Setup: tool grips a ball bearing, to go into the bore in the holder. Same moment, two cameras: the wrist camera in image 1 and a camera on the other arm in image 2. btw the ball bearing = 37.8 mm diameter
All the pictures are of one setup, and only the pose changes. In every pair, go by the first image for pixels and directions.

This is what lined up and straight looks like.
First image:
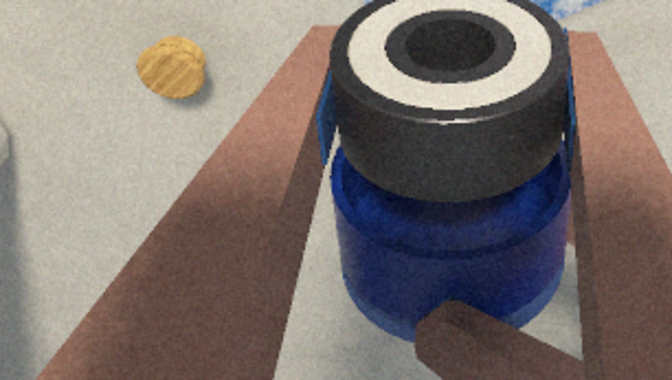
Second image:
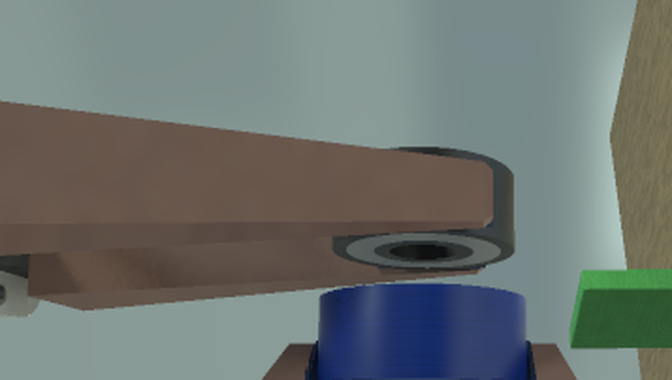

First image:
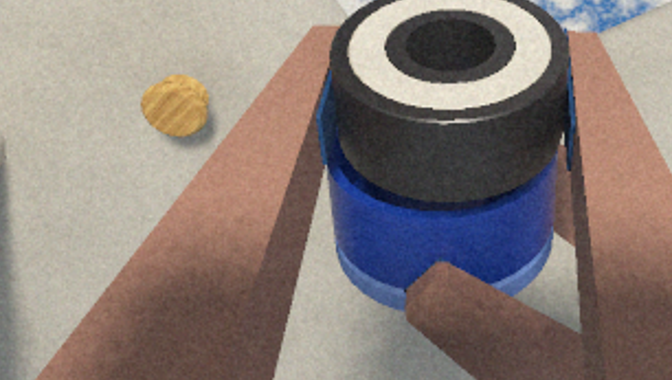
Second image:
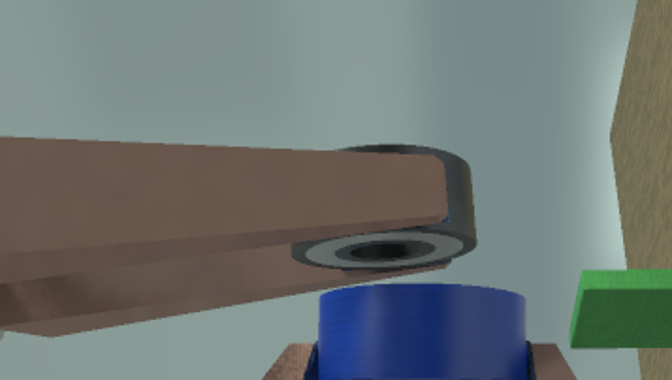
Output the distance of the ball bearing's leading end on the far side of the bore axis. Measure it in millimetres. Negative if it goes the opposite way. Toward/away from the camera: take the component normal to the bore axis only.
-8
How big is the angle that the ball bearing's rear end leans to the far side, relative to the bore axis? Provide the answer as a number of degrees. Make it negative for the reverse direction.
-5
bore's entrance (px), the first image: (442, 139)
